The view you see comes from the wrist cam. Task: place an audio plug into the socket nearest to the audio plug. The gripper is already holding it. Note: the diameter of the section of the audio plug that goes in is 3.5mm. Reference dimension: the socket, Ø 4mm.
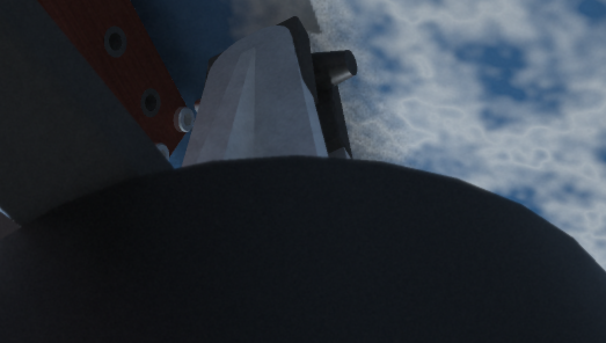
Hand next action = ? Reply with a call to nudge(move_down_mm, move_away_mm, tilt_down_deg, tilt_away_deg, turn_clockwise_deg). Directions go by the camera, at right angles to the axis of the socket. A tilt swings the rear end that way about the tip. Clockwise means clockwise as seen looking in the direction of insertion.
nudge(-1.0, -2.3, 13, 3, 0)
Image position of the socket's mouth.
(150,102)
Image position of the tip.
(197,107)
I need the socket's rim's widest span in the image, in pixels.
17 px
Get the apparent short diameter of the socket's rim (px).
11 px
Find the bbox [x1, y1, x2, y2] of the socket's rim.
[144, 94, 156, 111]
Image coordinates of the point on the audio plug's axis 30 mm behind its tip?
(310,74)
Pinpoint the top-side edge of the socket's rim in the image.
(150,94)
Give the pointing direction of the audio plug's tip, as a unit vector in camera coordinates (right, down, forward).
[-0.84, 0.24, 0.48]
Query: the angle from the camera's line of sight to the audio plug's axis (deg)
52°
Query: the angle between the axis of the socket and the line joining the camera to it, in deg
49°
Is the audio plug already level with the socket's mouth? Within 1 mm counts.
no
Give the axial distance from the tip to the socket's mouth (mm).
12 mm
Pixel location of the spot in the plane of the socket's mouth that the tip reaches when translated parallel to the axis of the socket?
(157,107)
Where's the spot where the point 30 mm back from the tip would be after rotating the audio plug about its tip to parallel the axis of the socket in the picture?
(316,107)
